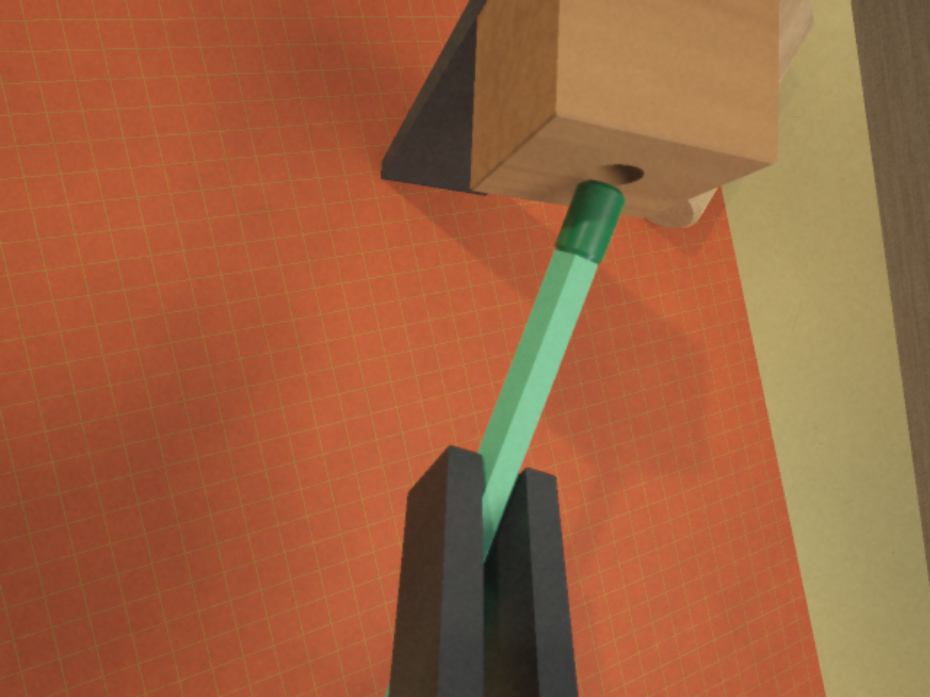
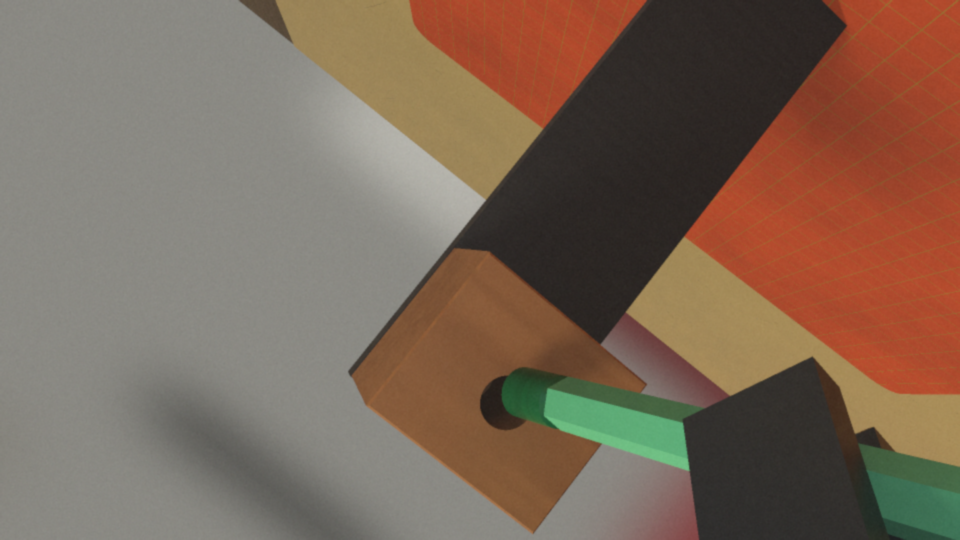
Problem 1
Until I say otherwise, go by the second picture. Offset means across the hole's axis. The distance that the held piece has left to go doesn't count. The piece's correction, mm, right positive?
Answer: -2.1 mm

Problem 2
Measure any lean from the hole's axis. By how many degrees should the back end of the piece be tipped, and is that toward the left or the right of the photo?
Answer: 19°, toward the left.

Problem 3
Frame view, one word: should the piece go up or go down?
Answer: down

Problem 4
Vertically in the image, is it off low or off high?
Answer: High

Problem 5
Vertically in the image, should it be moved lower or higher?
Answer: Lower
